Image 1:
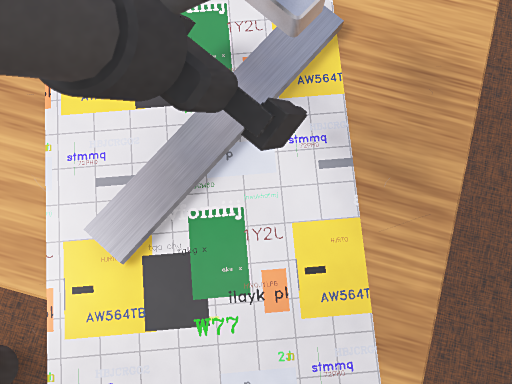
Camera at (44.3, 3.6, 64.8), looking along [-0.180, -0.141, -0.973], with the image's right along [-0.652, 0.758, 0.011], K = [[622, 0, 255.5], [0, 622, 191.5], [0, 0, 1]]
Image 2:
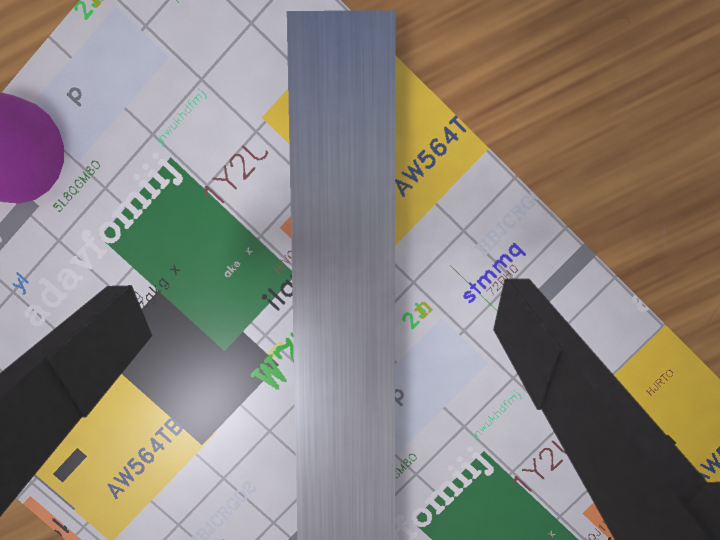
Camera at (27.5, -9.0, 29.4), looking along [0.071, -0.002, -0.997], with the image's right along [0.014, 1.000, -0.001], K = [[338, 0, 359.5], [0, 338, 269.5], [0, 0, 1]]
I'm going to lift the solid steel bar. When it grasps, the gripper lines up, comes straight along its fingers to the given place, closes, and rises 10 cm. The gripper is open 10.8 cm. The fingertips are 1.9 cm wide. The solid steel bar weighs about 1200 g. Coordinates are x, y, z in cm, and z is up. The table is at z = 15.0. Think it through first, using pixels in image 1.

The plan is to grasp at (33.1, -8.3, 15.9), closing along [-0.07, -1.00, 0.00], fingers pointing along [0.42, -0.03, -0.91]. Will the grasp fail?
Open fingertips: (182, 92) and (275, 180)
Their height above the table: 0.9 cm
Way in: clear.
The fingers overlap it by 1.0 cm from their tips.
Width at the pads: 3.9 cm
Once gripped, the pads press on it head-on.
Weight: about 1200 g
Center of mass: (219, 123)
The pads can hold that.
Answer: No.
